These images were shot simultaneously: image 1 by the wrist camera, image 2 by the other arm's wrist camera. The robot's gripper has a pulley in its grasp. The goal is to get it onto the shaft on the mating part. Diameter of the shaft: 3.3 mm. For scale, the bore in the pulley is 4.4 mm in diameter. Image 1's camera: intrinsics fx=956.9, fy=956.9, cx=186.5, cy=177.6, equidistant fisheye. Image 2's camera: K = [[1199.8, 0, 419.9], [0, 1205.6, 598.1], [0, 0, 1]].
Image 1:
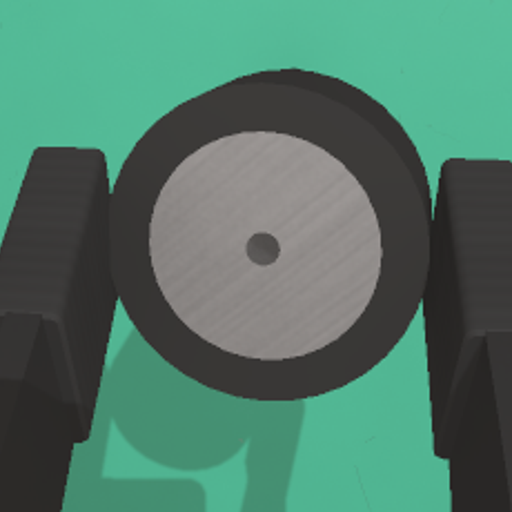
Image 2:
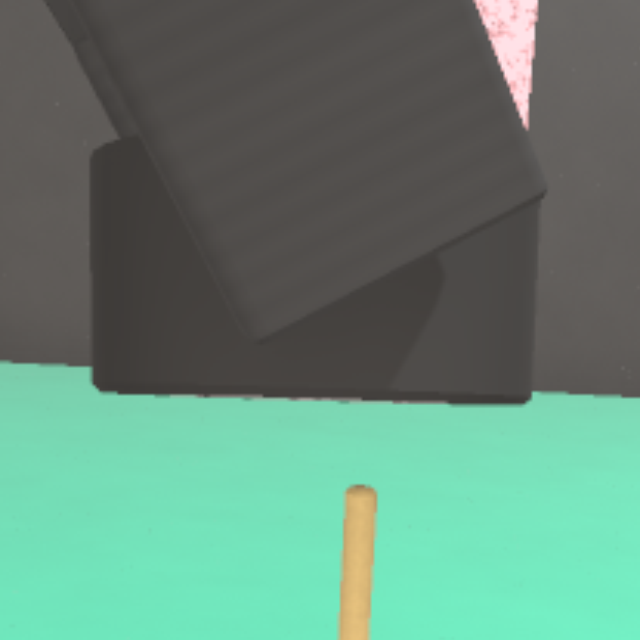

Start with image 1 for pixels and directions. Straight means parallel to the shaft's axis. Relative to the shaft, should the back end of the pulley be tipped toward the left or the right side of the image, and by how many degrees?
Toward the right side, 8.5 degrees
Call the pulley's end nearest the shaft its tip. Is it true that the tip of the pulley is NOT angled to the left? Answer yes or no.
yes
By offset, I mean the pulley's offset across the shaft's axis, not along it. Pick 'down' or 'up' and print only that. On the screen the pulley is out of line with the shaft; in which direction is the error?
down
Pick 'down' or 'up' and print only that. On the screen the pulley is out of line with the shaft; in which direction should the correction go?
up
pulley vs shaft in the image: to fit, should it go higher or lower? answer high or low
high
